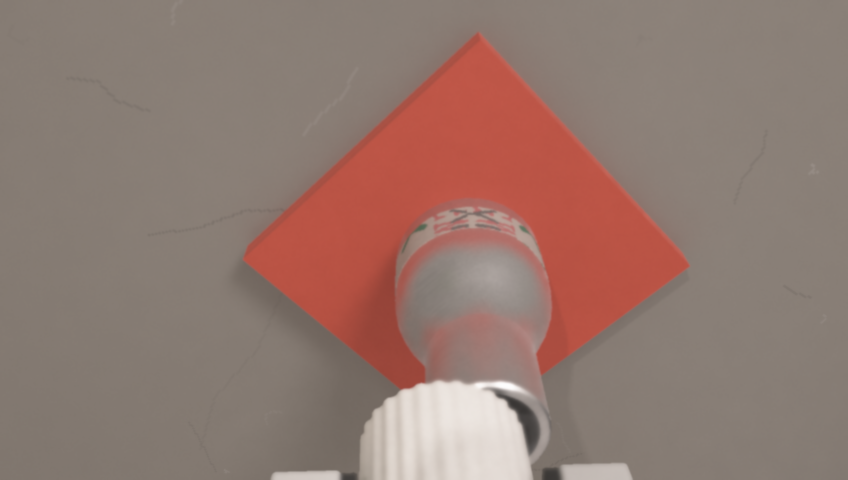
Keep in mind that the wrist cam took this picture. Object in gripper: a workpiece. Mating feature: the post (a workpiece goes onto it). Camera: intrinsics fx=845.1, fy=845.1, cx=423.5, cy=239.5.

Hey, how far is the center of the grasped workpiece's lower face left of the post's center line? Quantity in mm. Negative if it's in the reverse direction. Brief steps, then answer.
Leading end at (442, 445), post at (489, 434)
Gap along the axis ≈ 1.9 mm
Pushed straight on, it lands at (441, 435)
Its miss has a component of 47.8 px left
Scale that way ≈ 7.14 px/mm
Offset = 47.8 / 7.14 = 6.7 mm
Final answer: 6.7
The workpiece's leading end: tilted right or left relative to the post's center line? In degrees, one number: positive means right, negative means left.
-2
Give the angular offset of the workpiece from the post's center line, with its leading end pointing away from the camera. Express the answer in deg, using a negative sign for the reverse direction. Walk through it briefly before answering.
If it were straight, the workpiece would be seen about 41° from end-on
It's seen about 43° from end-on
Its back end leans 43 - 41 = 2° away from the camera, so its leading end points toward the camera
Final answer: -2
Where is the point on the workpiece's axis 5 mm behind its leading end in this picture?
(444, 471)
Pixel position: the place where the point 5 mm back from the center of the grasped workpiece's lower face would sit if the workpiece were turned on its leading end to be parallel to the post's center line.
(443, 470)
